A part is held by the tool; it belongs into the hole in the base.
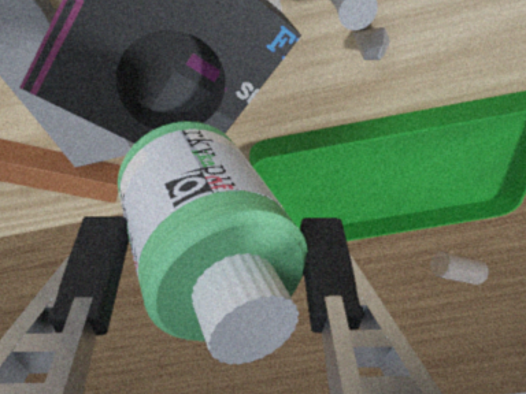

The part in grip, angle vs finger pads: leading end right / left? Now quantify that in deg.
19° left

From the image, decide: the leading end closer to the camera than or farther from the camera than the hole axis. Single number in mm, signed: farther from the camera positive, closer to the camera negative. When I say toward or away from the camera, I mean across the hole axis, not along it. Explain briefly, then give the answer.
Leading end at (182, 177), hole at (172, 85)
Gap along the axis ≈ 42.0 mm
Pushed straight in, it lands at (173, 109)
Its miss has a component of 24.8 px farther from the camera
Scale that way ≈ 2.59 px/mm
Offset = 24.8 / 2.59 = 9.6 mm
Final answer: 9.6

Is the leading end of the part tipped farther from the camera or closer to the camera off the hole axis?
farther

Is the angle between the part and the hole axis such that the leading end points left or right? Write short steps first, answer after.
Leading end at (182, 177)
50 mm back along its center line: (239, 299)
If it were straight, that would be at (199, 321)
The difference has a component of 42.2 px right
At about 4.96 px/mm, that's 42.2 / 4.96 = 8.5 mm
Its rear end leans asin(8.5 / 50) = 10° that way, so its leading end points left
Final answer: left
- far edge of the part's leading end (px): (188, 220)
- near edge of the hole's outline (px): (165, 30)
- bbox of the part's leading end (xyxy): [124, 126, 234, 222]
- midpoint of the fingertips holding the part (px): (215, 226)
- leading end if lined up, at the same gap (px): (180, 149)
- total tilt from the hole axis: 11°
